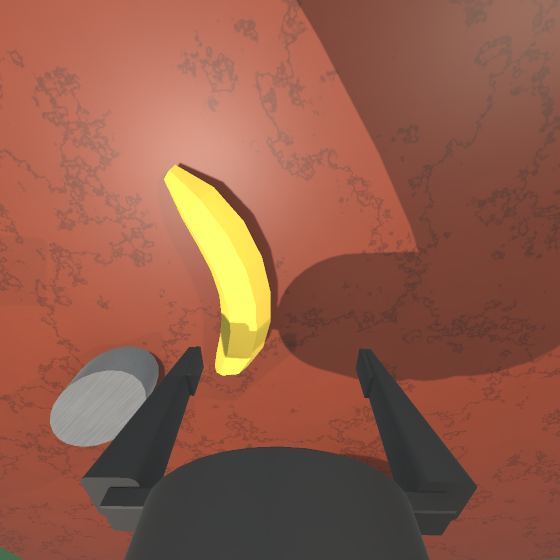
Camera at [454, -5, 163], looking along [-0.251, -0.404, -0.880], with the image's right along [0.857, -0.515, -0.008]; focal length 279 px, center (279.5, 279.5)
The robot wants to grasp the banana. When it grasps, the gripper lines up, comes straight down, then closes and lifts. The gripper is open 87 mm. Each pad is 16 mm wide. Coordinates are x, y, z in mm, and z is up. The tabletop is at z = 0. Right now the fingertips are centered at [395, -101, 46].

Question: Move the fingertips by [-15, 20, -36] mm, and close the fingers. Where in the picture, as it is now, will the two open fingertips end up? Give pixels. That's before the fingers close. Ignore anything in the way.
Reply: [179, 307] and [311, 309]

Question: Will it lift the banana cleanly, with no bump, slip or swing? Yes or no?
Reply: Yes

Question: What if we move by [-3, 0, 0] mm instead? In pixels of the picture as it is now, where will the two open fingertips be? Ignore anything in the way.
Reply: [198, 358] and [352, 360]

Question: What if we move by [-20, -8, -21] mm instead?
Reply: [194, 353] and [327, 355]

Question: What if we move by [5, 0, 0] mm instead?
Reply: [209, 353] and [365, 355]

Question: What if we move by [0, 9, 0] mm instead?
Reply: [191, 345] and [350, 347]
